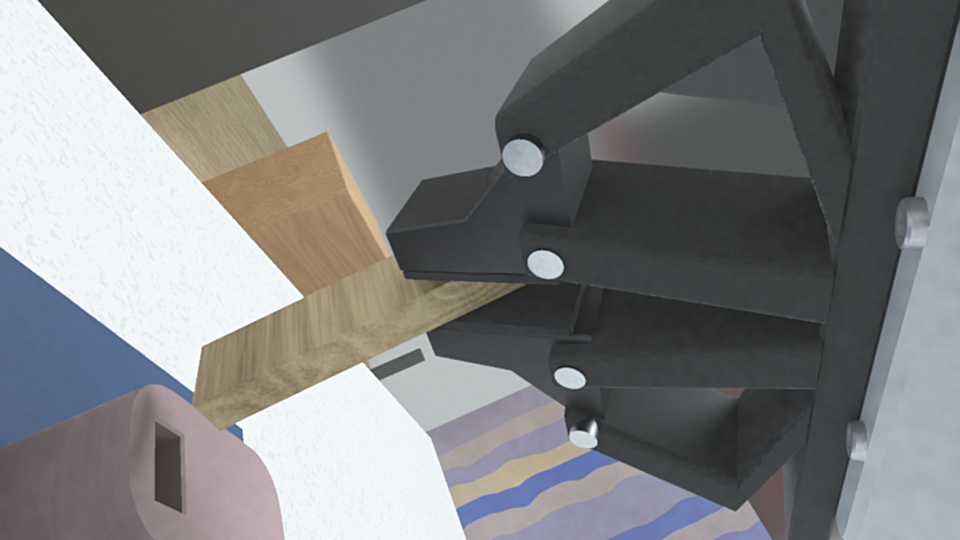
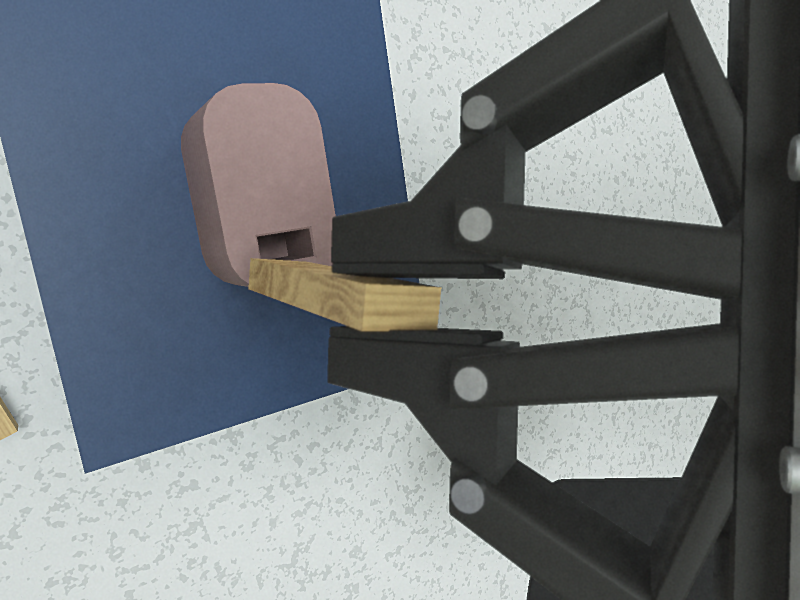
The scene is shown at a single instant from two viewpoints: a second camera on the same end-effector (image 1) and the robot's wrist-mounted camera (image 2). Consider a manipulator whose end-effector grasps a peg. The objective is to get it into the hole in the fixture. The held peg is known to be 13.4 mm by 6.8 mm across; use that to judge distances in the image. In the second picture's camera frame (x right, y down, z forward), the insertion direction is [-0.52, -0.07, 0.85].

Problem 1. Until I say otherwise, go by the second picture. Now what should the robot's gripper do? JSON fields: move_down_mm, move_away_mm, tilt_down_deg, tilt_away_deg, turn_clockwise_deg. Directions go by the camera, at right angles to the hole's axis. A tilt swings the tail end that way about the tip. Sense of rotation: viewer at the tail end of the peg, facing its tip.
{"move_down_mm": -6.8, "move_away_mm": 5.7, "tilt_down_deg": -4, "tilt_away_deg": -1, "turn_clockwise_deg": -13}
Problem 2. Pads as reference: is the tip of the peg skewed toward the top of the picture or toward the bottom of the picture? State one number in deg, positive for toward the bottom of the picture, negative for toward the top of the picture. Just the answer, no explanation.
-7
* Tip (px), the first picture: (210, 387)
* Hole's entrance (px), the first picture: (170, 464)
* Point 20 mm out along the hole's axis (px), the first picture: (288, 413)
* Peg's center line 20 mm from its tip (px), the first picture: (323, 333)
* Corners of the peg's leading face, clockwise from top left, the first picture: (201, 346), (226, 371), (219, 431), (191, 405)
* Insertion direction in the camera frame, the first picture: [-0.92, 0.39, -0.06]
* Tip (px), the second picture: (278, 275)
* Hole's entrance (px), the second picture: (286, 246)
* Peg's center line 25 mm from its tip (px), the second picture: (325, 287)
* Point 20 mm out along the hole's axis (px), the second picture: (319, 245)
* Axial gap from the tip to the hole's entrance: 10.4 mm
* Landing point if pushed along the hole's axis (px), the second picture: (263, 273)
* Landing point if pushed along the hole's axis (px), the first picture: (148, 413)
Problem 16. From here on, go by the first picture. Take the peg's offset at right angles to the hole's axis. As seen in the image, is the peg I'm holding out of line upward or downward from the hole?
upward
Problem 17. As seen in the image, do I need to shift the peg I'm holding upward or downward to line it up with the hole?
downward
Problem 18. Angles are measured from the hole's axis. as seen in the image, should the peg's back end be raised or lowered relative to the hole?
it should be lowered.
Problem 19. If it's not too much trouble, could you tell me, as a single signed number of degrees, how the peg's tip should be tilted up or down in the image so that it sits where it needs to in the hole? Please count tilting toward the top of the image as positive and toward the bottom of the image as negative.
+2°
